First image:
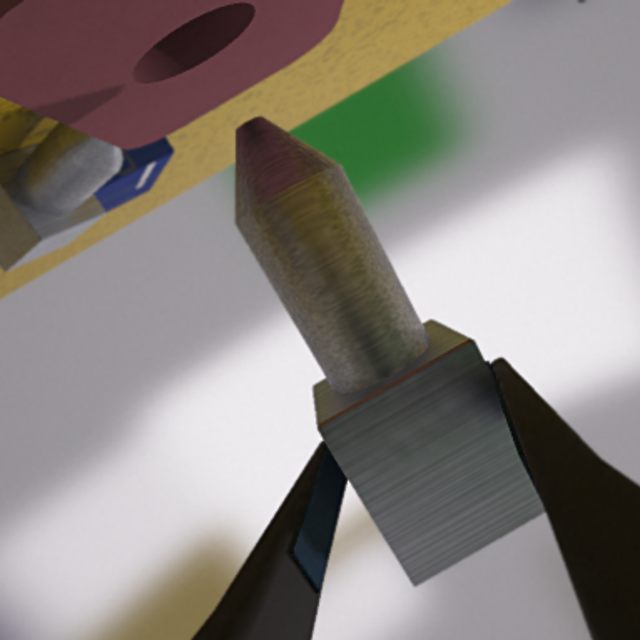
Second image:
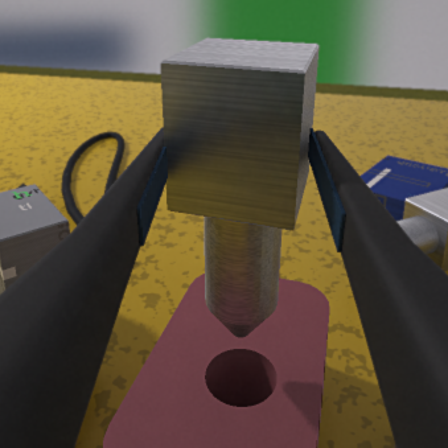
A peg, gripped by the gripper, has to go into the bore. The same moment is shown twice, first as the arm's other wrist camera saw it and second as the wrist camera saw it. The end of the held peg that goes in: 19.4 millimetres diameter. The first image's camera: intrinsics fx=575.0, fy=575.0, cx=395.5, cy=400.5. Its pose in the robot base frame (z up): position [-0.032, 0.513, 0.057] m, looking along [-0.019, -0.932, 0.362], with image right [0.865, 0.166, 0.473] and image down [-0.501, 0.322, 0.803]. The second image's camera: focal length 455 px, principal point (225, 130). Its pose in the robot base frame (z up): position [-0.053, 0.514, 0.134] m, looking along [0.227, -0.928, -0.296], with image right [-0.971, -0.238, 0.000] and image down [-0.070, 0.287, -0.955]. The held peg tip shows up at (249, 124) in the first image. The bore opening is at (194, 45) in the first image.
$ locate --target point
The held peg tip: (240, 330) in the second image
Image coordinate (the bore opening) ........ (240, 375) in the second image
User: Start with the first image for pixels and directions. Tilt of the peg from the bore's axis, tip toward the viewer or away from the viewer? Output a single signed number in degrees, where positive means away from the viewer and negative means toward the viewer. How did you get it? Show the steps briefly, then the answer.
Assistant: Tip at (249, 124)
50 mm back along its center line: (398, 394)
If it were straight, that would be at (400, 386)
The difference has a component of 6.2 px toward the viewer
At about 1.91 px/mm, that's 6.2 / 1.91 = 3.2 mm
Its back end leans asin(3.2 / 50) = 4° that way, so its tip points away from the viewer
Answer: 4
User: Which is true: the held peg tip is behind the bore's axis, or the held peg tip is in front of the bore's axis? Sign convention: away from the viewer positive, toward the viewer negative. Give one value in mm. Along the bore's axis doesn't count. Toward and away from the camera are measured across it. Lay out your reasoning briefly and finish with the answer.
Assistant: The first image: tip at (249, 124), bore at (194, 45)
The second image: tip at (240, 330), bore at (240, 375)
Let g be the gap along the axis, d the offset away from the first image's camera, and s the offset to the right in the first image
s ≈ 1.0 mm
In the first image it looks 12.0 mm out along the axis: 0.97 g + 0.24 d = 12.0
In the second image it looks 10.9 mm out along the axis: 0.7 g + 0.7 d + 0.14 s = 10.9
Solving: g = 11.4 mm, d = 4.0 mm
Answer: 4.0
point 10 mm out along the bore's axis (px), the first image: (235, 114)
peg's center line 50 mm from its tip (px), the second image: (244, 167)
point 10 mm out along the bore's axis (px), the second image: (241, 346)
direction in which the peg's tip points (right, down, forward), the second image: [-0.01, 0.93, 0.36]
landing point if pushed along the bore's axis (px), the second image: (240, 364)
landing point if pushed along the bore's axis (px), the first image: (205, 48)
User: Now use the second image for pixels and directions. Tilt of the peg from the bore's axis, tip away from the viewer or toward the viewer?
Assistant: away
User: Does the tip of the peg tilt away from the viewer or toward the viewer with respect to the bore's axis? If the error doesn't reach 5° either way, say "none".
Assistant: none
